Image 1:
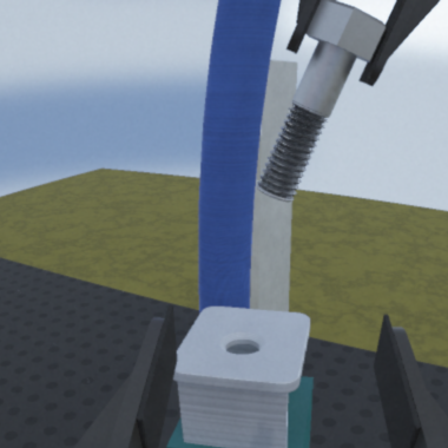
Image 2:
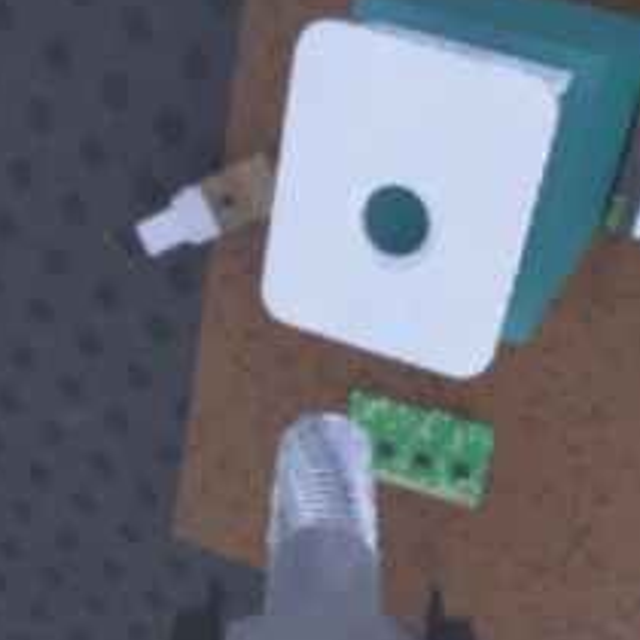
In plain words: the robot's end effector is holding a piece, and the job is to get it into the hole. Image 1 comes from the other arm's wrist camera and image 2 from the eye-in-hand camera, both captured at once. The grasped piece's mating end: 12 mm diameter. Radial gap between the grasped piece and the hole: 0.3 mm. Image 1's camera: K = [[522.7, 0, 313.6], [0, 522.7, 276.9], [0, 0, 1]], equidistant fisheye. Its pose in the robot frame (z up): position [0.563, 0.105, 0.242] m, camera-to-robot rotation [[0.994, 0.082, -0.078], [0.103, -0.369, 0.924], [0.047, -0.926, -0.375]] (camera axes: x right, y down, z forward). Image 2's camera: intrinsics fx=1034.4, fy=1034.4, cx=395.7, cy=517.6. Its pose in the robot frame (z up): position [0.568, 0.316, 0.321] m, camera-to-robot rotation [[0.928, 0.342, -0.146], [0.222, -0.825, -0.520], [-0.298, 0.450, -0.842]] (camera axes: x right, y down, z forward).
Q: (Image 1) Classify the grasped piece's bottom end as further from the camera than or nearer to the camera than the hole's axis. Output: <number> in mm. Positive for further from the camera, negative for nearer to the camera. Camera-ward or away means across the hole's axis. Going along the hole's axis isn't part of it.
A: -16
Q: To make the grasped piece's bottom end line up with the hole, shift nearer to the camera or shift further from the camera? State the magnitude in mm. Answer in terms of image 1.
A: 16 mm further
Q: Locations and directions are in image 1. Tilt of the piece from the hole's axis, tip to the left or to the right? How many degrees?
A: 21° left
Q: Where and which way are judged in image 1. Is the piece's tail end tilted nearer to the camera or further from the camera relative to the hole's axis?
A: nearer
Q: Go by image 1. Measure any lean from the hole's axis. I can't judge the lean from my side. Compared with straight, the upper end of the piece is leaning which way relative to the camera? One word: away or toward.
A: toward
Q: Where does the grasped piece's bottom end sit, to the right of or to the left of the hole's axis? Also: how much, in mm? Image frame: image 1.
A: 10 mm right
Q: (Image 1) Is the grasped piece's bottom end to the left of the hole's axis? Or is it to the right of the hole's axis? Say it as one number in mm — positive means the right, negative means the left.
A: +10
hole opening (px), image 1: (242, 342)
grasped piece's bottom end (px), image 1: (274, 193)
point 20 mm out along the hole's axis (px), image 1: (241, 292)
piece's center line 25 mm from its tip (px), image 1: (308, 114)
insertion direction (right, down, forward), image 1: [-0.05, 0.93, 0.38]
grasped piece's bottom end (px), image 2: (323, 452)
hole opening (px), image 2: (391, 224)
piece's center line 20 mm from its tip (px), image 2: (323, 534)
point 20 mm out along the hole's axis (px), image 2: (352, 251)
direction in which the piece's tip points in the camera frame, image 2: [-0.06, -0.52, 0.85]
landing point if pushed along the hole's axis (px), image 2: (441, 321)
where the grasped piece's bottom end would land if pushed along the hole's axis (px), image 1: (271, 366)
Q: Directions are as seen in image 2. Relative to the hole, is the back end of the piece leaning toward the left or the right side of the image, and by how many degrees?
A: Toward the right side, 21 degrees
